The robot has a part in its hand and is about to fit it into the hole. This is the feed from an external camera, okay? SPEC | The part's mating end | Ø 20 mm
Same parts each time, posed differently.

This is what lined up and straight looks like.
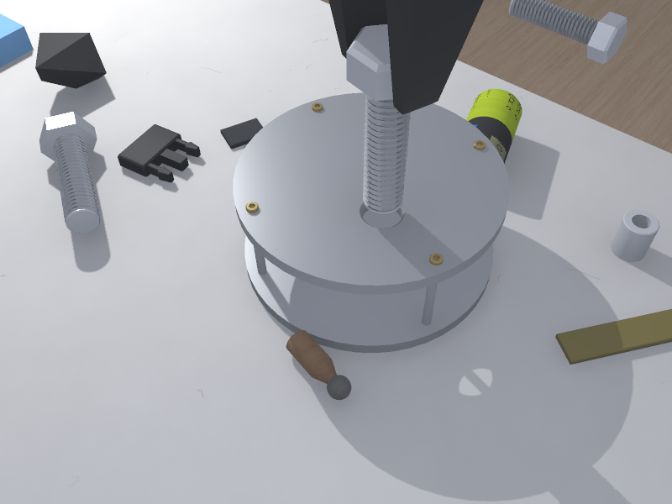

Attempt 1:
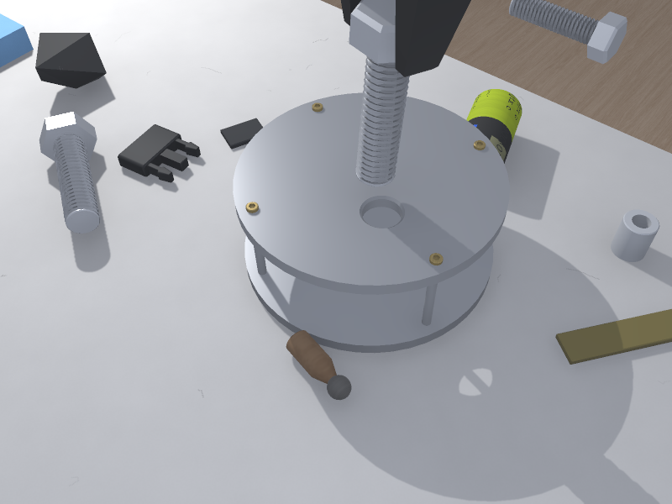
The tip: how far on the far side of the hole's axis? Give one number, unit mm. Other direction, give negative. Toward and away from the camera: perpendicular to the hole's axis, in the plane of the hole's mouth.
12.3

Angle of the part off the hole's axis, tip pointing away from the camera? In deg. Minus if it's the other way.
-2.4

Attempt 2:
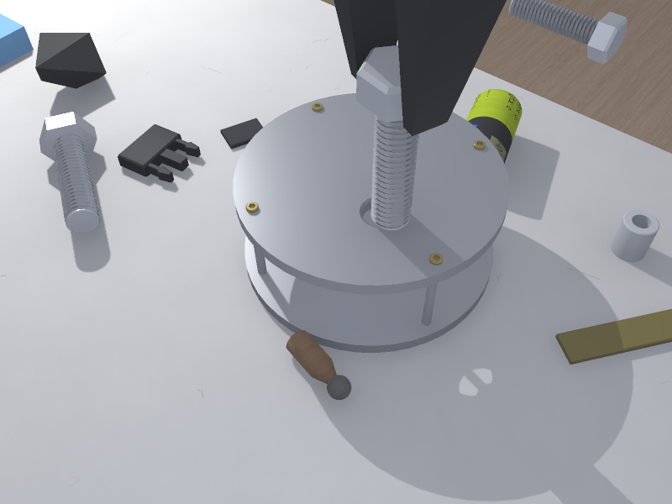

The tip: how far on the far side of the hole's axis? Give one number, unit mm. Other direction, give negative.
-3.9

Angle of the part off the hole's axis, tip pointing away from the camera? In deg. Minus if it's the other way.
0.0

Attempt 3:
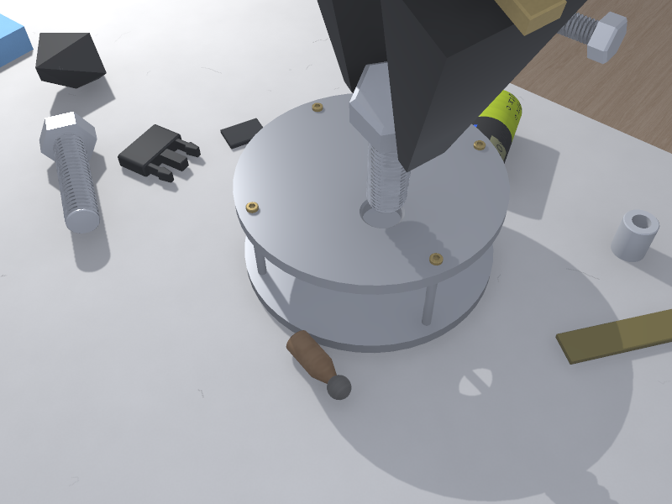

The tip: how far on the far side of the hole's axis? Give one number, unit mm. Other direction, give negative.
1.0

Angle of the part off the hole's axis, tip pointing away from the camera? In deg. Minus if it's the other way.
19.6

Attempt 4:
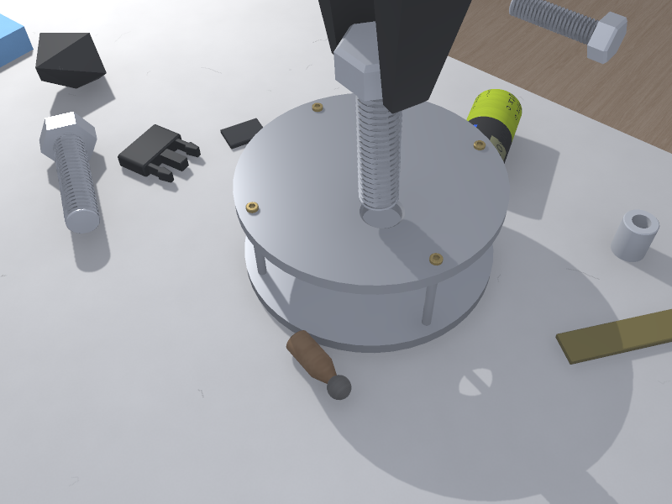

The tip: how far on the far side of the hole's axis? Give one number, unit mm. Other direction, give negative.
-0.8

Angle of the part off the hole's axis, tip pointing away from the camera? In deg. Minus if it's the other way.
2.1
